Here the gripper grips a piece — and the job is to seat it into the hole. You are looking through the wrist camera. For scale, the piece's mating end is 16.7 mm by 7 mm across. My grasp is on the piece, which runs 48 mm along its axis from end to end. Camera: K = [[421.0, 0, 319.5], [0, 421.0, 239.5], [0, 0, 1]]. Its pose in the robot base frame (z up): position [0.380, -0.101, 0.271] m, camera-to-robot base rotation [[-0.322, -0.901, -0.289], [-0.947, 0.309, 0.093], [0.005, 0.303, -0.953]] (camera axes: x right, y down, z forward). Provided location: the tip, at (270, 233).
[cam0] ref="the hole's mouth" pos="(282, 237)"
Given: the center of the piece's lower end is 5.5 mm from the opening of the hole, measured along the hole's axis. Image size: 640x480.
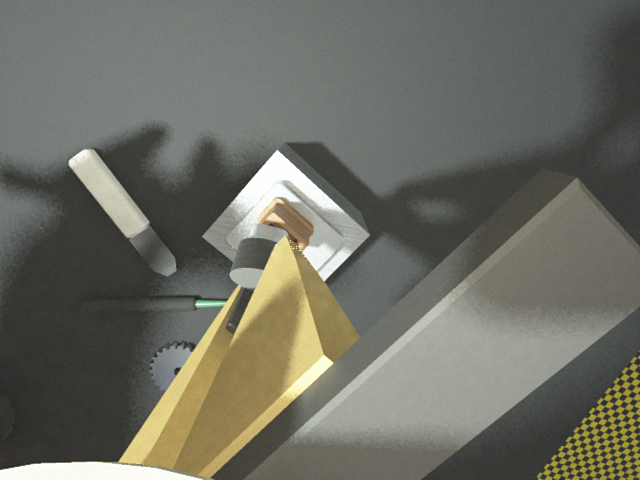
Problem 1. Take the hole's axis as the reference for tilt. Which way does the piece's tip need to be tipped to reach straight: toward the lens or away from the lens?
Away from the lens, by 2°.

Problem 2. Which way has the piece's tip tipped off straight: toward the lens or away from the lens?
Toward the lens, by 2°.

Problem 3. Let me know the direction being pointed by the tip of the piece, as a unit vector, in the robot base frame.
[0.07, 0.04, -1.00]

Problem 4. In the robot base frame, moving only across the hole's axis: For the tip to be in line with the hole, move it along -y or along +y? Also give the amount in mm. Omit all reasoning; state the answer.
-y, 3.4 mm

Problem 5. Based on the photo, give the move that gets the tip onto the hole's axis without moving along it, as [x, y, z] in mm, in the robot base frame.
[-5.2, -3.4, 0.0]

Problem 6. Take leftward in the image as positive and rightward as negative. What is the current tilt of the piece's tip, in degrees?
4°

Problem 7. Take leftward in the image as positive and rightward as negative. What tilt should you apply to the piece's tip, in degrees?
-4°

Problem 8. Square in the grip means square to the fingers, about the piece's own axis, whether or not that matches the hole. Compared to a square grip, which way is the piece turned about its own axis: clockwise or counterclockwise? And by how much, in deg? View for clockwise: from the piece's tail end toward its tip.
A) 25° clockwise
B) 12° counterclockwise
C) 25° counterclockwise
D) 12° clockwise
C

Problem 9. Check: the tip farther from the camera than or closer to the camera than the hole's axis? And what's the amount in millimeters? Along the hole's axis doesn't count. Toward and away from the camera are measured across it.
closer, 2.1 mm

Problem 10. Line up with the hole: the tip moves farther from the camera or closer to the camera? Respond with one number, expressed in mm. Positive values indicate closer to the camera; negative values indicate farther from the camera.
-2.1

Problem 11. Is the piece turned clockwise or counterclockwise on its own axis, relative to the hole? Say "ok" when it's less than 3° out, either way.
counterclockwise

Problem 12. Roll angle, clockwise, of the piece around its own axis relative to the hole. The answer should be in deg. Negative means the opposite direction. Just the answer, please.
-25
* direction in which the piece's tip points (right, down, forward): [-0.06, -0.35, 0.93]
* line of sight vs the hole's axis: 18°
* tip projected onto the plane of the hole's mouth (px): (271, 229)
